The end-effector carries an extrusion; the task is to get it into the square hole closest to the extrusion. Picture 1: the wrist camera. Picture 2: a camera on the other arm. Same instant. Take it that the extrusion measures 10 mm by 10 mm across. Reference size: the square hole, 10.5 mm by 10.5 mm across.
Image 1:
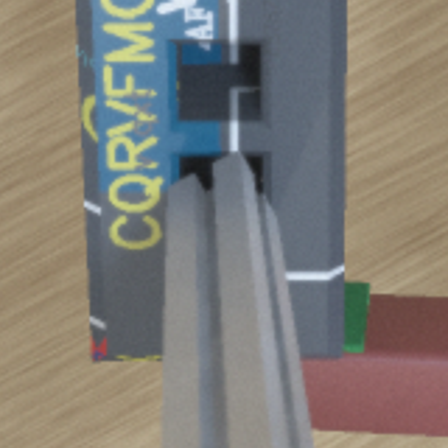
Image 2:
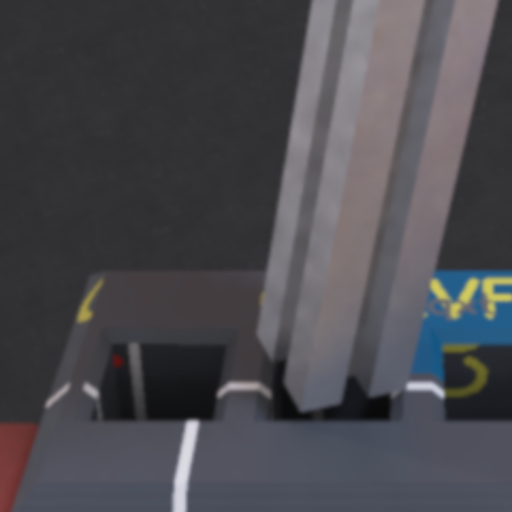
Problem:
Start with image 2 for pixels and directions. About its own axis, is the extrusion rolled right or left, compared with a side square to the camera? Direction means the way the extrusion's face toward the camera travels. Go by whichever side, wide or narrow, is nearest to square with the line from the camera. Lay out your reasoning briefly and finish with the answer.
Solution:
Across its leading end, its midline runs from [278, 372] to [381, 351]
Square to the camera, that would run from [274, 350] to [387, 372]
So it's rolled about 32° right
So: Right

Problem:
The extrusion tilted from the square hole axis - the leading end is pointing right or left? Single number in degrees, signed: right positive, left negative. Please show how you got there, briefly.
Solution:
Leading end at [331, 361]
30 mm back along its center line: [389, 67]
If it were straight, that would be at [323, 55]
The difference has a component of 66.1 px right
At about 12.86 px/mm, that's 66.1 / 12.86 = 5.1 mm
Its back end leans asin(5.1 / 30) = 10° that way, so its leading end points left
So: -10

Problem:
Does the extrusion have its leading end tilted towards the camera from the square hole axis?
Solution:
No

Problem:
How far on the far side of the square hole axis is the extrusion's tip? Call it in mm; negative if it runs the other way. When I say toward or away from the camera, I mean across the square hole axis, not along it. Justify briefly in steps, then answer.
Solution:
Image 2: leading end at [331, 361], square hole at [331, 372]
Image 1: leading end at [222, 202], square hole at [221, 197]
Let g be the gap along the axis, d the offset away from image 2's camera, and s the offset to the right in image 2
s ≈ 0.0 mm
In image 2 it looks 1.0 mm out along the axis: 0.77 g + 0.64 d = 1.0
In image 1 it looks 0.2 mm across the axis (right is positive): -0.99 d - 0.1 s = 0.2
Solving: g = 1.5 mm, d = -0.2 mm
So: -0.2

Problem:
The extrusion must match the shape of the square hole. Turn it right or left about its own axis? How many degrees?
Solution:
27° left

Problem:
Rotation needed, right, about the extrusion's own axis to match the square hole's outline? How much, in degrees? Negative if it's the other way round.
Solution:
-27
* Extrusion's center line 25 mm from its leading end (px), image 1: [226, 266]
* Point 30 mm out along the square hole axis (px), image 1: [218, 318]
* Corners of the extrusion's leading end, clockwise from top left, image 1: [167, 186], [239, 149], [276, 218], [205, 254]
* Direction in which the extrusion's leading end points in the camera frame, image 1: [-0.04, -0.20, 0.98]
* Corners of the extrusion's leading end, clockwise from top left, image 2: [256, 334], [358, 315], [406, 389], [300, 412]
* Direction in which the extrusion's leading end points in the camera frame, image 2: [-0.18, 0.87, 0.47]
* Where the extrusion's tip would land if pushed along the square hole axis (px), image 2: [331, 374]
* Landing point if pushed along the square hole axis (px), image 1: [222, 197]

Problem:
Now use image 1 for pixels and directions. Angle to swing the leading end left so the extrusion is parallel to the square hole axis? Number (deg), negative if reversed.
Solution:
-1
